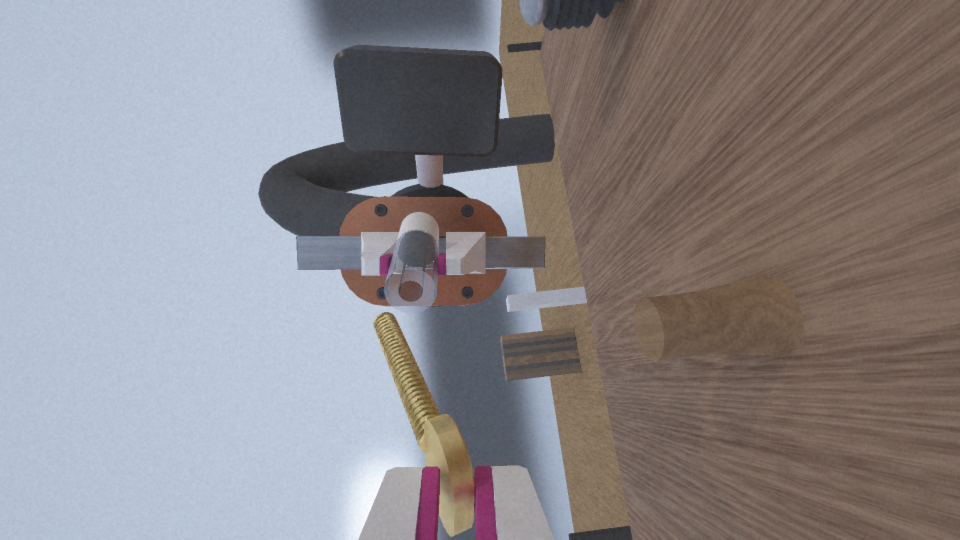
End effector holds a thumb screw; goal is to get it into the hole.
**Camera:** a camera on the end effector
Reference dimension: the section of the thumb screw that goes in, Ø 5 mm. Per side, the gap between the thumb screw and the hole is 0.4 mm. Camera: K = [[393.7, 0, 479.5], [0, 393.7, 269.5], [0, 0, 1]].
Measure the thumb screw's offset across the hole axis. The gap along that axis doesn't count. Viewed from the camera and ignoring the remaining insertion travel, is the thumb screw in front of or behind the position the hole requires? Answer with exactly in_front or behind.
behind
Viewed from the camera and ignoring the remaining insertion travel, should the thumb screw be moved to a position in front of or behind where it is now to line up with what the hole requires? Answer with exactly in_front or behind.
in_front
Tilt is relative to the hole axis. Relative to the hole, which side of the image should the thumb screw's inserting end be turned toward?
Right
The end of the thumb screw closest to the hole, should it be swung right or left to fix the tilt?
It should be swung right.
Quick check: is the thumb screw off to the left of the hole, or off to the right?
It's off to the left.
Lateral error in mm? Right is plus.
-4.5 mm
